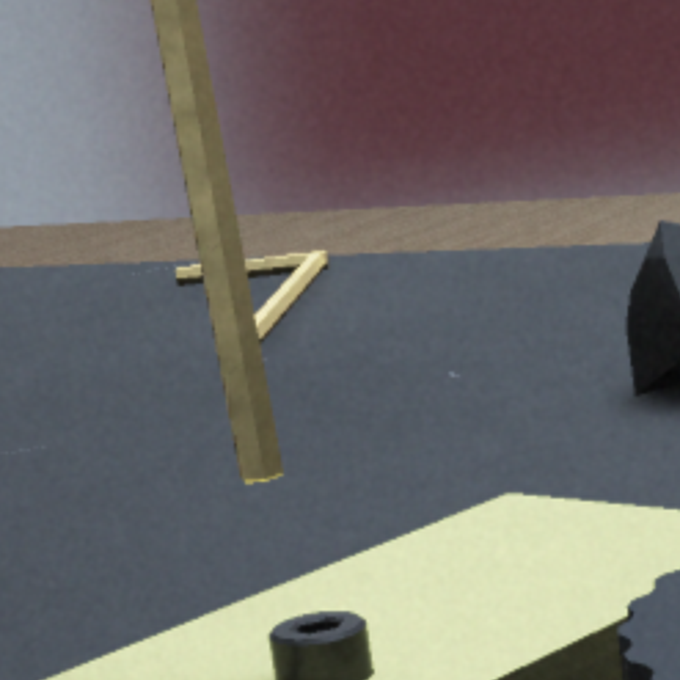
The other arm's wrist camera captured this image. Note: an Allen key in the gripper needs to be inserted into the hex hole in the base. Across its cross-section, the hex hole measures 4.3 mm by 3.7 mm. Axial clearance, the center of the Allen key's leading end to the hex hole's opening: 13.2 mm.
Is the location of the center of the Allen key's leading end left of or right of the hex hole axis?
left
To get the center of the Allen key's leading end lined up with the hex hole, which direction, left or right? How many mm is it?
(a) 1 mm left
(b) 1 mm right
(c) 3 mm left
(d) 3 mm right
d
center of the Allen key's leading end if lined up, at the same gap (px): (295, 477)
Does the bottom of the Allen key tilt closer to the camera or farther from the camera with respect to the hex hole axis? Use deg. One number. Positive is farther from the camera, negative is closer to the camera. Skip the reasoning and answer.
-1
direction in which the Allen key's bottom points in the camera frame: [0.16, 0.95, 0.25]
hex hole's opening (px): (317, 624)
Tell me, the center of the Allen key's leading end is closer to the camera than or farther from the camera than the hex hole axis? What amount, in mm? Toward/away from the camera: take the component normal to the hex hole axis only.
farther, 2 mm
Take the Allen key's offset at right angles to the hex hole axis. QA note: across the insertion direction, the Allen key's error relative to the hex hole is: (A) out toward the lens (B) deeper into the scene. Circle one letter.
B
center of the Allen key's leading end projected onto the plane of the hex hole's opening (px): (284, 624)
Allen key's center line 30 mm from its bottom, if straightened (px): (208, 123)
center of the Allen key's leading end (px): (262, 477)
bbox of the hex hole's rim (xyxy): [293, 617, 340, 632]
